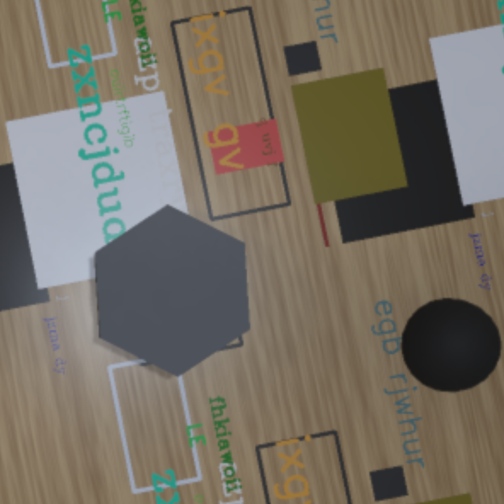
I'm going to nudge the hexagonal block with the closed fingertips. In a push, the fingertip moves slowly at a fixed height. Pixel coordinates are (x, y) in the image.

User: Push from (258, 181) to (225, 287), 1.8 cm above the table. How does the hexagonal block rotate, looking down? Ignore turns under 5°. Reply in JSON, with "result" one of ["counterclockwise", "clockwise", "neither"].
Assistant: {"result": "clockwise"}
